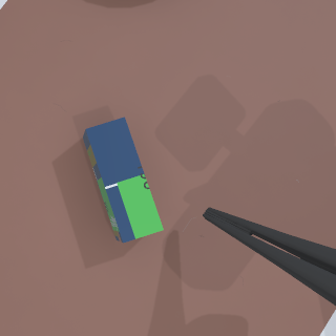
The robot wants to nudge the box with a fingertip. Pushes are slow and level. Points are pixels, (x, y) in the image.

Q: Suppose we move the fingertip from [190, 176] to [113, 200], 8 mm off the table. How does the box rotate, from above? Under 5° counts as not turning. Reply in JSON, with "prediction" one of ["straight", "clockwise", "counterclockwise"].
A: {"prediction": "clockwise"}

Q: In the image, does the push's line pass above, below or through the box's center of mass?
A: Below it

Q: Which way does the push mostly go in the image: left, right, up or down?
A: left
